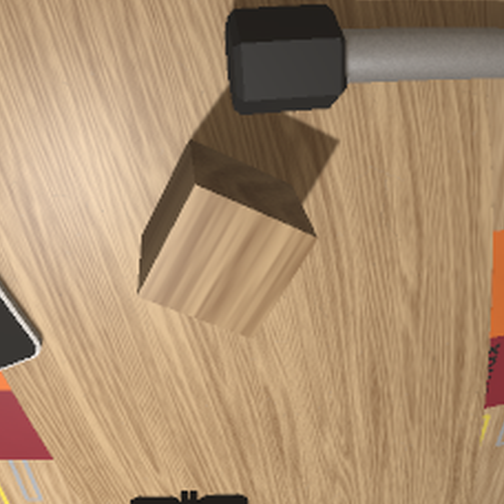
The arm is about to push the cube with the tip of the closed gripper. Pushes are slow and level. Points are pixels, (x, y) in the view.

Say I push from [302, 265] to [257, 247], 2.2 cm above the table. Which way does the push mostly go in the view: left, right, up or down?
left

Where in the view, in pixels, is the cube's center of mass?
[220, 236]

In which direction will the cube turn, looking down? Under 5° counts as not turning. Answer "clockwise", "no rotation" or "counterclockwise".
no rotation
